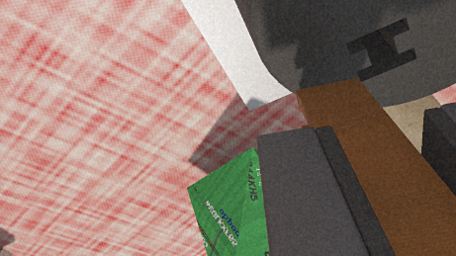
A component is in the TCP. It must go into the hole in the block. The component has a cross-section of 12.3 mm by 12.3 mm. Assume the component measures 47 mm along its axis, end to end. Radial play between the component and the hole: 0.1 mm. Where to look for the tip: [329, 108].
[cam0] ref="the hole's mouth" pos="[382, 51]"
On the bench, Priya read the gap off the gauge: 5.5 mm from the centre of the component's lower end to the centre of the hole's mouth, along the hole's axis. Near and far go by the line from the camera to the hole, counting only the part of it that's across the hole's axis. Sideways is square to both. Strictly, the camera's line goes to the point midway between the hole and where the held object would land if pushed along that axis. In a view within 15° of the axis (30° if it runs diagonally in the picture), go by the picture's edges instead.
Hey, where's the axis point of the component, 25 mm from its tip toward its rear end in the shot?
[398, 220]
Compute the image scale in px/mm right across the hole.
5.1
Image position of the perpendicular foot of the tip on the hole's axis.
[398, 69]
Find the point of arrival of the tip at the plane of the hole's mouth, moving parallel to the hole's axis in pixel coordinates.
[317, 88]
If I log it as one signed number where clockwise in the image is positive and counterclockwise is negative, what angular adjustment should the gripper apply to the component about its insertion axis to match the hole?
-15°
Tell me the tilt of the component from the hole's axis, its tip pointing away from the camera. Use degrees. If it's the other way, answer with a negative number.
+11
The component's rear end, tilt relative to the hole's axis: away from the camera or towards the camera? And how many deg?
towards, 11°
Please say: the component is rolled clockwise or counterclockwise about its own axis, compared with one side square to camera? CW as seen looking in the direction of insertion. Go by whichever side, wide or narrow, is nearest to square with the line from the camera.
clockwise
